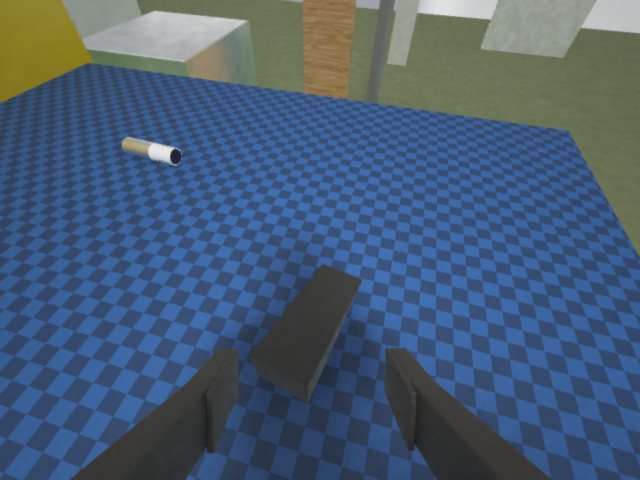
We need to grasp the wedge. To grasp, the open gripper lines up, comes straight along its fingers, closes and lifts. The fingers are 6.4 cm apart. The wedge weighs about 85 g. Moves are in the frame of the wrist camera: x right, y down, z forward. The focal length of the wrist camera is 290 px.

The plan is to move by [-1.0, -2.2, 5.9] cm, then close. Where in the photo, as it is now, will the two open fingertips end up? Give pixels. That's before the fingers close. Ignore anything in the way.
[248, 295] and [348, 295]

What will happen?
The fingers miss it, and close on air.
